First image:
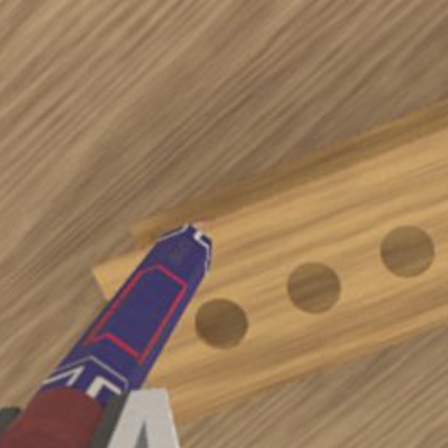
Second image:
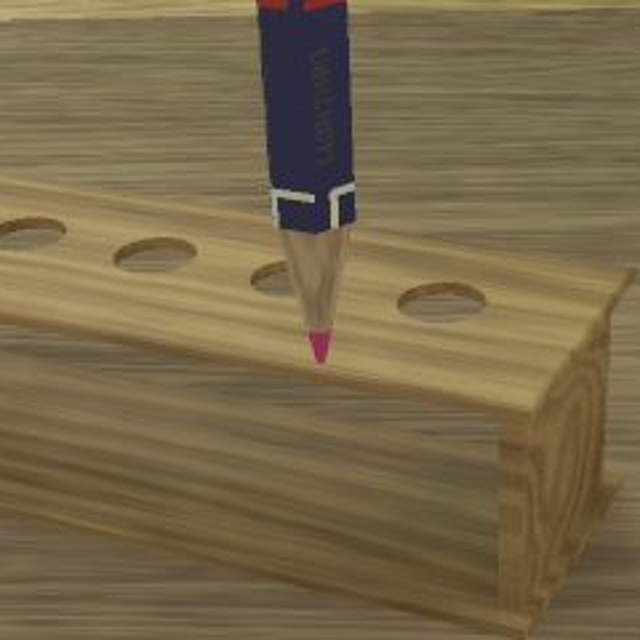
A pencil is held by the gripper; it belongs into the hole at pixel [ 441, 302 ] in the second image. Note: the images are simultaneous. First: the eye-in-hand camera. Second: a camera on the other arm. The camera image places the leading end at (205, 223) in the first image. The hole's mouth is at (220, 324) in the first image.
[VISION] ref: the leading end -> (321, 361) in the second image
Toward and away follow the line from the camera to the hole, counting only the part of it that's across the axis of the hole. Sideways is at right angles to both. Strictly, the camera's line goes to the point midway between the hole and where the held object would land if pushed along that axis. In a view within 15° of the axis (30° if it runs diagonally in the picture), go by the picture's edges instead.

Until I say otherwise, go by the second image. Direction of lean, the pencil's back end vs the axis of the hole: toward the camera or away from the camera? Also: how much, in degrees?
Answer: 1° toward
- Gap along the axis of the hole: 1.3 mm
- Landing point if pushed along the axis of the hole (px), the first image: (206, 221)
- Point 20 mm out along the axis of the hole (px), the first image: (204, 364)
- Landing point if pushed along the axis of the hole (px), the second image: (321, 371)
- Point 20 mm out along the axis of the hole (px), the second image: (438, 147)
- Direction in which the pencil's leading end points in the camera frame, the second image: [0.04, 0.79, 0.62]
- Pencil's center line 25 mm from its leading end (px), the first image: (178, 262)
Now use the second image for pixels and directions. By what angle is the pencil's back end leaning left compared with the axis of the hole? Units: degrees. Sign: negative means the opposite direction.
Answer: -1
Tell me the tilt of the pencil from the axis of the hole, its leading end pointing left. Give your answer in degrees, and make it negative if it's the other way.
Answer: 1
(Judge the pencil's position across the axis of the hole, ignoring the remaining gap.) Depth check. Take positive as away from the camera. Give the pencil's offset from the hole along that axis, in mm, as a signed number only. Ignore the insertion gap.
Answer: -16.6
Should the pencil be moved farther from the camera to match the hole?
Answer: Yes
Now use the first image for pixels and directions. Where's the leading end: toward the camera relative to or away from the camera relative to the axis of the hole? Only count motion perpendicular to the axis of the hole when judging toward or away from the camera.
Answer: Toward
